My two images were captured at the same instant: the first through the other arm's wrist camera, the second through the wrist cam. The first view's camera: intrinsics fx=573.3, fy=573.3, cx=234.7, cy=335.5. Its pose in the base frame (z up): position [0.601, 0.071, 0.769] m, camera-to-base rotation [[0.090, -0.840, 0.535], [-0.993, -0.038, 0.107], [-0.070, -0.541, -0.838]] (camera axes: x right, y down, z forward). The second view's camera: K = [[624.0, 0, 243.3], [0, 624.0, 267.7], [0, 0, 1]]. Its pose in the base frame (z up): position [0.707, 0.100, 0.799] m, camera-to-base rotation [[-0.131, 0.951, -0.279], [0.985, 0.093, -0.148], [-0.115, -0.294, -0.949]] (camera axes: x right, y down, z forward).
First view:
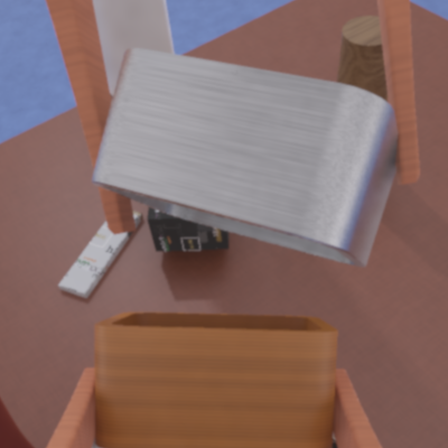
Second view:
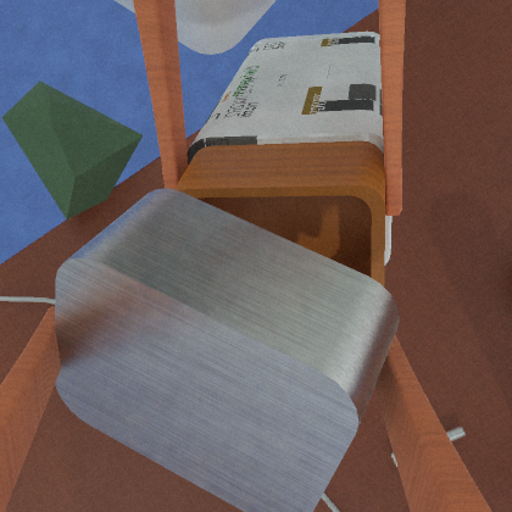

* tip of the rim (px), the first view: (218, 320)
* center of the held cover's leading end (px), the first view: (236, 228)
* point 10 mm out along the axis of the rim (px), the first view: (219, 271)
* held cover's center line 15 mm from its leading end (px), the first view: (257, 155)
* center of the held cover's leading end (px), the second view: (247, 315)
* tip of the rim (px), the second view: (276, 260)
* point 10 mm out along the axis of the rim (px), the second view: (270, 287)
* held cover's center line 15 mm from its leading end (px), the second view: (211, 365)
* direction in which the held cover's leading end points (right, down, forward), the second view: [0.42, -0.53, 0.74]
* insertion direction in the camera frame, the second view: [0.17, -0.55, 0.82]
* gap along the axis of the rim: 19.0 mm
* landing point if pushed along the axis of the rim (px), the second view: (262, 261)
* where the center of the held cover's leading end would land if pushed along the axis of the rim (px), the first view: (233, 320)
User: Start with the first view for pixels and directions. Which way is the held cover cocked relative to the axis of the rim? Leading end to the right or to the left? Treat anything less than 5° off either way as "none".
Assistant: left
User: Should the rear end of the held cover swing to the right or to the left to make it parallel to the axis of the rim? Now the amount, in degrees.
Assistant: 14.8° left
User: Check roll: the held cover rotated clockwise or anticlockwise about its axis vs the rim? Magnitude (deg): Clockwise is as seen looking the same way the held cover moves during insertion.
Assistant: 19.4° clockwise
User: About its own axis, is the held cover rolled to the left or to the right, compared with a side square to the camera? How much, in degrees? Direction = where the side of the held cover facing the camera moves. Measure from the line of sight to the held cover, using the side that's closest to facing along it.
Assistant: 20.8° left
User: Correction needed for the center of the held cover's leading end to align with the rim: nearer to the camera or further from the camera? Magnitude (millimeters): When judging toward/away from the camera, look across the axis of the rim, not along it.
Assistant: 0.2 mm nearer
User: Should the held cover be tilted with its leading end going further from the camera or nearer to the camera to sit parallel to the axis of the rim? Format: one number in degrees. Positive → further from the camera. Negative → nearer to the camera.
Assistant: -0.5
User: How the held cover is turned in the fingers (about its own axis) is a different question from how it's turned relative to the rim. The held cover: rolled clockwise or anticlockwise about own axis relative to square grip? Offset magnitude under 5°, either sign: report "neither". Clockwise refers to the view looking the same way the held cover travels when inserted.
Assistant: clockwise
